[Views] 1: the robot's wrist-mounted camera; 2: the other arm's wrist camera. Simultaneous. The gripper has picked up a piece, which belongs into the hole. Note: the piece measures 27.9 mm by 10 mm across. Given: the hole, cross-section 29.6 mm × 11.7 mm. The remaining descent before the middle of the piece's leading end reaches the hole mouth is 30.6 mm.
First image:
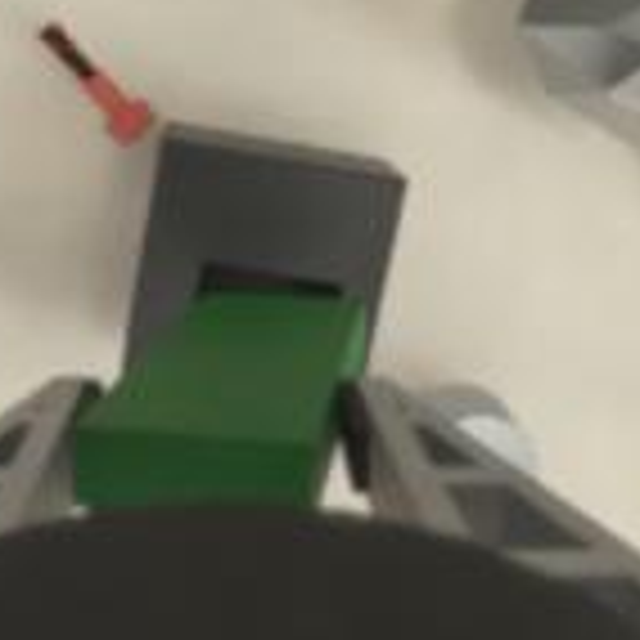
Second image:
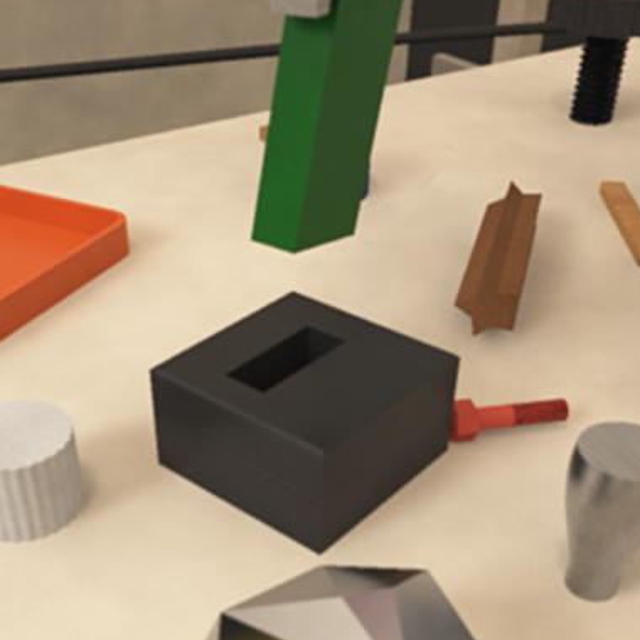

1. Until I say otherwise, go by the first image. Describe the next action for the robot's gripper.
Swing the piece's back end 12° right and 7° farther from the camera, pivoting on its leading end. Roll it 10° clockwise, as seen from its back end. Shift the piece 2 mm left and 4 mm farther from the camera. Then push it straight in.
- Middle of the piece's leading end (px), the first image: [284, 323]
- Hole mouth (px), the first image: [267, 299]
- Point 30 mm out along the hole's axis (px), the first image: [278, 347]
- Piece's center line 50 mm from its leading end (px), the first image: [226, 417]
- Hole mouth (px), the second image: [287, 357]
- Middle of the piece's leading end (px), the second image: [304, 237]
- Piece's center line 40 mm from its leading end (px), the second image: [343, 26]
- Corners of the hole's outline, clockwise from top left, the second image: [224, 374], [308, 325], [346, 341], [263, 393]
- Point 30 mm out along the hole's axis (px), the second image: [287, 234]
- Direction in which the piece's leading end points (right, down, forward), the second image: [-0.16, 0.86, 0.48]
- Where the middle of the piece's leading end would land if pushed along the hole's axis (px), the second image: [302, 364]
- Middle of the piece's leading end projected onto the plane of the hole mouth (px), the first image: [272, 277]
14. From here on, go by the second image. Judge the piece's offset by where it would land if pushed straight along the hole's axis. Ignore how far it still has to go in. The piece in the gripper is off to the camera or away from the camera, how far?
To the camera, 3 mm.
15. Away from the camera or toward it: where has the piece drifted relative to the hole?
Toward it
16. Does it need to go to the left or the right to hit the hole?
left
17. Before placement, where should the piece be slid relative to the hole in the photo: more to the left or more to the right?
It should be slid more to the left.
